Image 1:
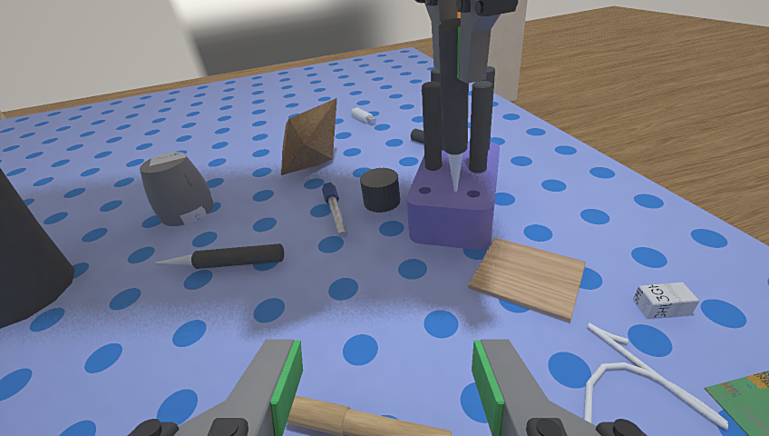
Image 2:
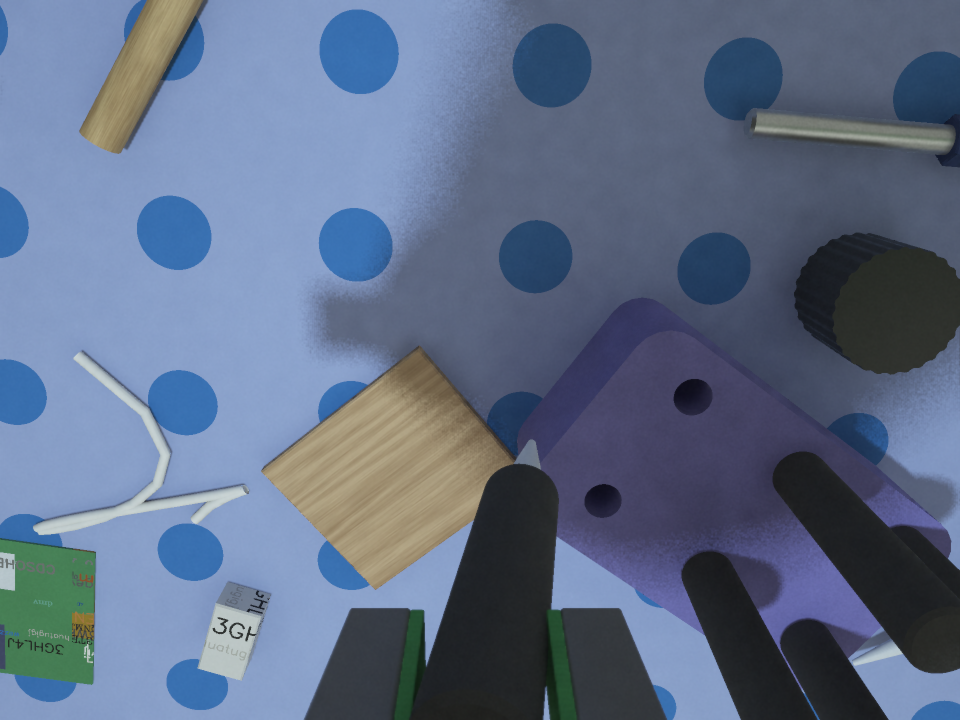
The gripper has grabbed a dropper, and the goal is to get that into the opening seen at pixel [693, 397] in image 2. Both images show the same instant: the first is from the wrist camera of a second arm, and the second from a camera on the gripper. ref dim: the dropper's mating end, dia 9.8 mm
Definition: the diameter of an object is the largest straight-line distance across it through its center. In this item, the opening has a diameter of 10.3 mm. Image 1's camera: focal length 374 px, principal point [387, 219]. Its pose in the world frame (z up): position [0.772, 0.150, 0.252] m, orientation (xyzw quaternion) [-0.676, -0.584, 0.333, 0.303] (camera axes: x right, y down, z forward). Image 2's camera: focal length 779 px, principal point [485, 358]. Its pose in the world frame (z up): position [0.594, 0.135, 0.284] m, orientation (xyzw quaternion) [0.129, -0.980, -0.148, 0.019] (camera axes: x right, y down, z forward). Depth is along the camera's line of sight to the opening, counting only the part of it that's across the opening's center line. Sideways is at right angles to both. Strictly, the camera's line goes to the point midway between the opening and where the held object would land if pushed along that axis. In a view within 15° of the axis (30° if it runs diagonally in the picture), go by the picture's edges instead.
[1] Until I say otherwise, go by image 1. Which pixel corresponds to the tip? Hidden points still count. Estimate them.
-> [455, 190]
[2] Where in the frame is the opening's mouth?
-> [424, 190]
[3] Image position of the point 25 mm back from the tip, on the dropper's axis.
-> [455, 160]
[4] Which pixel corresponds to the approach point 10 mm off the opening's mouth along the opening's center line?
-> [424, 179]
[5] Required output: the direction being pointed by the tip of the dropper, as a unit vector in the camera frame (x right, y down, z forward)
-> [0.14, 0.70, 0.70]
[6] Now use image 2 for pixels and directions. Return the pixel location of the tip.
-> [531, 443]
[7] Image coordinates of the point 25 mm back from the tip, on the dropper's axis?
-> [524, 481]
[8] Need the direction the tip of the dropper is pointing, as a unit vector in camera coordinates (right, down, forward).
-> [0.12, -0.21, 0.97]
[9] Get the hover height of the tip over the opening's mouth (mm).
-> 23.5 mm
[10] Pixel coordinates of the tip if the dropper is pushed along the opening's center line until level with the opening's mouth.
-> [526, 407]
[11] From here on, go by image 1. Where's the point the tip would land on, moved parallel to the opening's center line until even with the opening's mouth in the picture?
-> [455, 218]
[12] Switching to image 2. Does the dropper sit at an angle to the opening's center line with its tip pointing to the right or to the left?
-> Right
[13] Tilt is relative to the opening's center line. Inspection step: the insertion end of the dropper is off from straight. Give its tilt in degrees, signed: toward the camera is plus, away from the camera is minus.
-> -7.4°
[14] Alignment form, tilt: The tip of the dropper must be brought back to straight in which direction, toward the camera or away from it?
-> The tip must be brought back 7.4° toward the camera.
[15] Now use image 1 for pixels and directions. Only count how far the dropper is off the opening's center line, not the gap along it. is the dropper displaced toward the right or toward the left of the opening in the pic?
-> toward the right
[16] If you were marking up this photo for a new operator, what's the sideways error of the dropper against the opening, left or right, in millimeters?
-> Right, 22.1 mm
